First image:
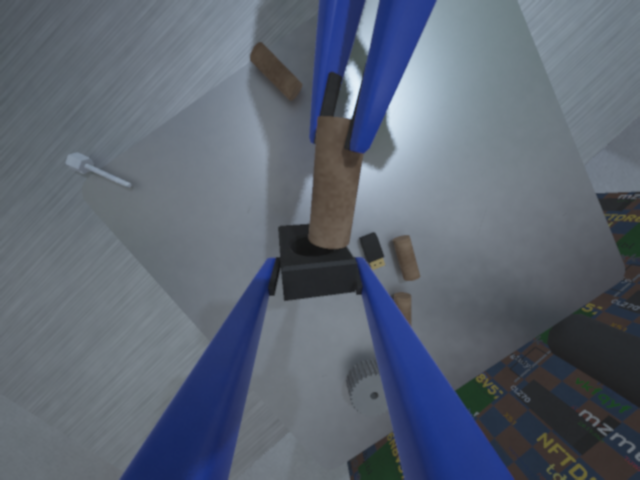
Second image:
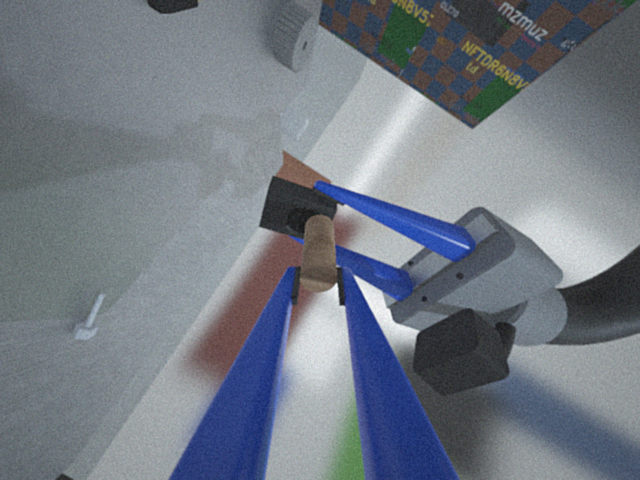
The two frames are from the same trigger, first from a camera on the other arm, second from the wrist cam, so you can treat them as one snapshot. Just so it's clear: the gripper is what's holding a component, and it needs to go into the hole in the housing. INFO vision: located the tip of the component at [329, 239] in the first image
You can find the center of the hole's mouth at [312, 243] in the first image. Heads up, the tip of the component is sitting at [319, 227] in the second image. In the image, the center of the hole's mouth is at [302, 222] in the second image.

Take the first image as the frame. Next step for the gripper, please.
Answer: Swing the component's back end 5° left and 2° closer to the camera, pivoting on its leading end. Move the component 6.9 mm left and 8.5 mm farther from the camera. Then guide it straight in.
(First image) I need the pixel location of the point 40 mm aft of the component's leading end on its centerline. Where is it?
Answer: [341, 129]
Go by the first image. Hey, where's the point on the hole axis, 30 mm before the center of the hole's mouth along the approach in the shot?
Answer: [311, 176]
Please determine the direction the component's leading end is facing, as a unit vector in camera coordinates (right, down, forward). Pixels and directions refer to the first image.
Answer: [-0.09, 0.90, 0.43]
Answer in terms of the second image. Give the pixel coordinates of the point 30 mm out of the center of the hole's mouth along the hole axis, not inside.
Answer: [298, 256]
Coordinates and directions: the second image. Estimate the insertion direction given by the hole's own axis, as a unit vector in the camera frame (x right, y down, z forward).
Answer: [0.01, -0.68, 0.73]
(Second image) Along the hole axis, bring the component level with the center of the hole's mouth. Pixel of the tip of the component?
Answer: [319, 220]
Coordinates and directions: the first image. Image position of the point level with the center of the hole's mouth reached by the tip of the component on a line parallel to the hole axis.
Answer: [328, 253]
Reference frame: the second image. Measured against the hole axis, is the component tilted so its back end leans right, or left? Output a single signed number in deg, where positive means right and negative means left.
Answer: 0
